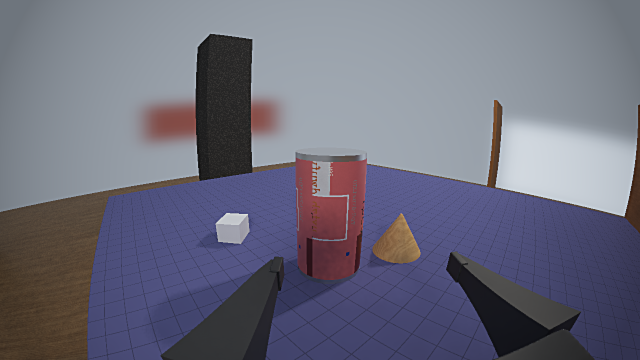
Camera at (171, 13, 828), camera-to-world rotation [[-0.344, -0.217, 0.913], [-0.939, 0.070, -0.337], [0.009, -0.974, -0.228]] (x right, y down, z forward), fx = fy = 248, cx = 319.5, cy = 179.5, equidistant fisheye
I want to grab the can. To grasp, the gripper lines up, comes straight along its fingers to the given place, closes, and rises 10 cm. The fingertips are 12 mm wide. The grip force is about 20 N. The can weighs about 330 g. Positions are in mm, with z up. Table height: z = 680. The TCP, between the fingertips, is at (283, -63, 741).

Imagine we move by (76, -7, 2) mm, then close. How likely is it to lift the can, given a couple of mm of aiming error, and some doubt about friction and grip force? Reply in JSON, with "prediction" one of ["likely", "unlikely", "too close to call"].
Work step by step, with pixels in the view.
Open fingertips: (272, 219) and (393, 219)
Their height above the table: 63 mm
Way in: clear.
The fingers overlap it by 11 mm from their tips.
They only catch its edge, so the first finger pushes it aside.
Answer: {"prediction": "unlikely"}

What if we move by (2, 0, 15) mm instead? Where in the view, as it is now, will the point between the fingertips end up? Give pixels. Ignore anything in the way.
(372, 244)

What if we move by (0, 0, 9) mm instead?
(372, 254)
